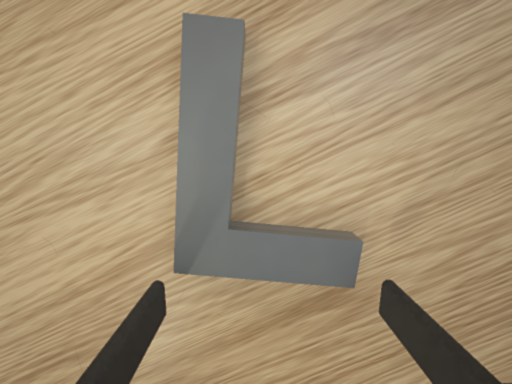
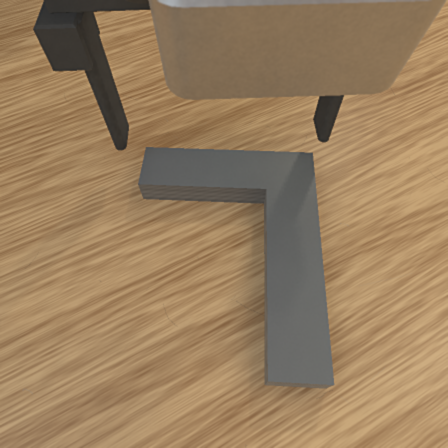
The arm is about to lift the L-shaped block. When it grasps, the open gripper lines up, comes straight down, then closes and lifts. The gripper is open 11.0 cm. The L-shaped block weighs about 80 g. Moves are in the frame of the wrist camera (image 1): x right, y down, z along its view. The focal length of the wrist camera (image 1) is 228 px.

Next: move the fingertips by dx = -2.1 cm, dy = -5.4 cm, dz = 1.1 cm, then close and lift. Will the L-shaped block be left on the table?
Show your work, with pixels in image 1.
Open fingertips: [138, 192] and [331, 192]
Their height above the table: 0.5 cm
Way in: clear.
The fingers overlap it by 1.1 cm from their tips.
Width at the pads: 2.8 cm
Once gripped, the pads press on it head-on.
Weight: about 80 g
Center of mass: [240, 194], 1.8 cm horizontally from the middle of where it's gripped
The pads can hold that.
Answer: No.
